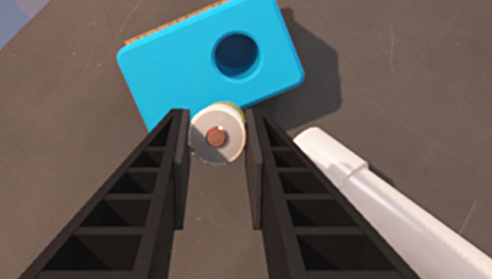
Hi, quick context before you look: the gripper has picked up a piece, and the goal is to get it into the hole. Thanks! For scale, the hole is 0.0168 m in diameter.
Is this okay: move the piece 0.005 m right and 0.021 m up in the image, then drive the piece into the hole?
Not yet. Tilt the piece's back end 3° right and 9° down in the image, pivoting on its leading end. Then make that move, and slide it straight in.
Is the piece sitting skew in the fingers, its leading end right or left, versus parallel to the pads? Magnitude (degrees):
Right, 3°
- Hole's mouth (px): (237, 57)
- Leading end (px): (224, 122)
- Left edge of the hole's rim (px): (214, 57)
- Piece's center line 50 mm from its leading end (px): (216, 136)
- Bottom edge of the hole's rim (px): (237, 80)
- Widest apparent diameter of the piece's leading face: 42 px
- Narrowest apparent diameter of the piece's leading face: 42 px
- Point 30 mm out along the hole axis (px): (241, 67)
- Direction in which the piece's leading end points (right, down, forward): [0.05, 0.01, 1.00]
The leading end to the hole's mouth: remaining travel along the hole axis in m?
Hard to tell when looking along the axis: probably 0.012 to 0.032 m. A look from the side would settle it.
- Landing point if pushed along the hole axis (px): (223, 112)
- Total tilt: 10°
